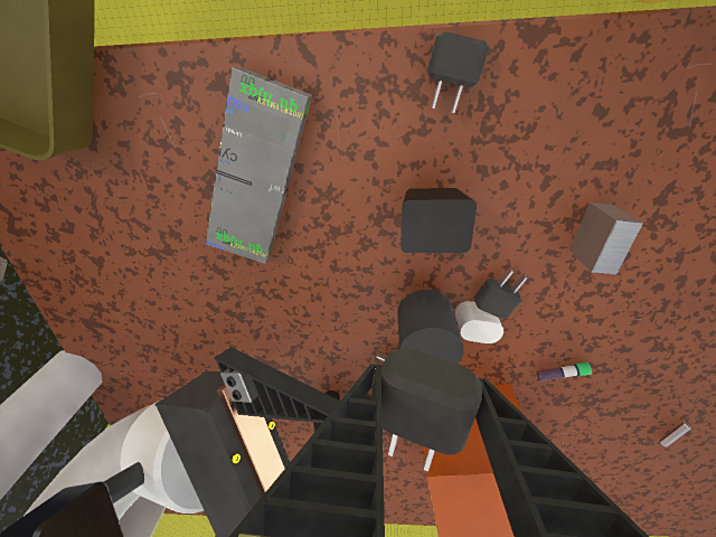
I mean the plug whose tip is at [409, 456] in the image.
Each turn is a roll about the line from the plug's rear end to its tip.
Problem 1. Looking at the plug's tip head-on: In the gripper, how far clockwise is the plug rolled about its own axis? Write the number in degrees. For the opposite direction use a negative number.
-18
